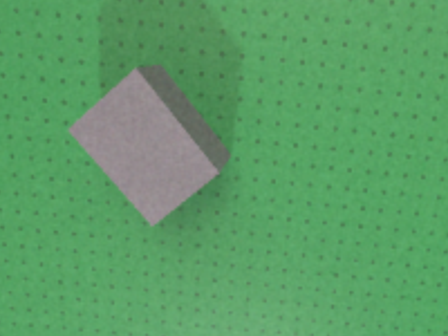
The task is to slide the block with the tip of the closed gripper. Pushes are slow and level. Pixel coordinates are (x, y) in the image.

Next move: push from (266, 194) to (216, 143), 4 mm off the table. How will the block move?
It slides, and turns counterclockwise by about 30° (seen from above).
